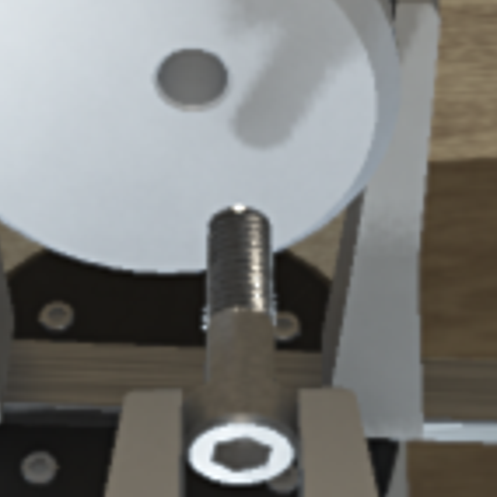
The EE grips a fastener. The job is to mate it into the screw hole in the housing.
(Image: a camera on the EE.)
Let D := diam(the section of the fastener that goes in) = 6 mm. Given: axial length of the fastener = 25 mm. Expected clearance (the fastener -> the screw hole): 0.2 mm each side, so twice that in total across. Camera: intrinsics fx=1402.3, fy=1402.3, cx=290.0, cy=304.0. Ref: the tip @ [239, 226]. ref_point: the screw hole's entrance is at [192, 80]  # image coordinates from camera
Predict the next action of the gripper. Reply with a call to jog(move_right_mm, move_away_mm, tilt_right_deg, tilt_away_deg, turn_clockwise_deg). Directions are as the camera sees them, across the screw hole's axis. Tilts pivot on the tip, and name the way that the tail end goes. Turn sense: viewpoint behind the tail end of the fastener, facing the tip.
jog(-4.3, -10.1, 0, -4, 0)

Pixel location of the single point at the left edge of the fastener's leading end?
[207, 226]

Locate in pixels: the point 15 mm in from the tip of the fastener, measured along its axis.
[240, 356]

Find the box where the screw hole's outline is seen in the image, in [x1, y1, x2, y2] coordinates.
[157, 51, 228, 108]

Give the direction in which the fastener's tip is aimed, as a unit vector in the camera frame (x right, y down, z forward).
[-0.03, -0.76, 0.65]

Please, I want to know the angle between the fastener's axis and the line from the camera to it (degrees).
46°

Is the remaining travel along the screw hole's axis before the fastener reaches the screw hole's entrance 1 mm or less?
no

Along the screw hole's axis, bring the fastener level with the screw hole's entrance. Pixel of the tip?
[238, 167]

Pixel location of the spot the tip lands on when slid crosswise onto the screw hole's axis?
[191, 138]
